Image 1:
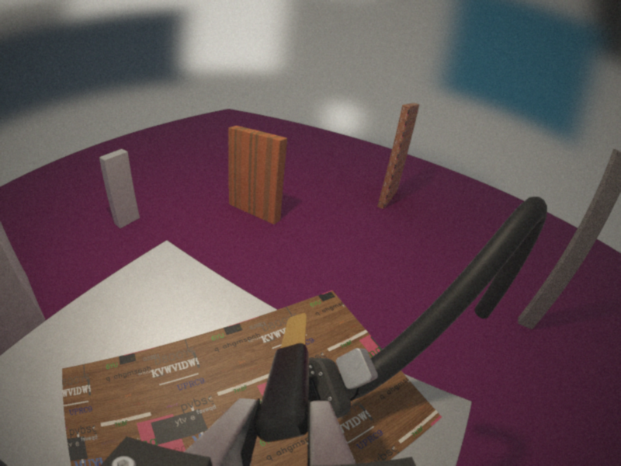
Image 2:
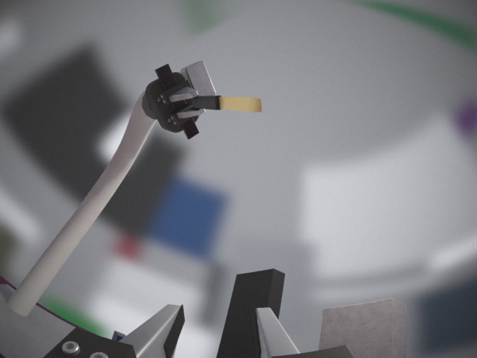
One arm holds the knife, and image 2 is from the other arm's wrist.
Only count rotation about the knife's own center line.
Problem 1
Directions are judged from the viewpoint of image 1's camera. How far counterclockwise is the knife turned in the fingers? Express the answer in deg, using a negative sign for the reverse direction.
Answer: 18

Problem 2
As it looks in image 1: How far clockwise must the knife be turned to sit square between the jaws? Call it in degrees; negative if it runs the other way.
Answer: 18
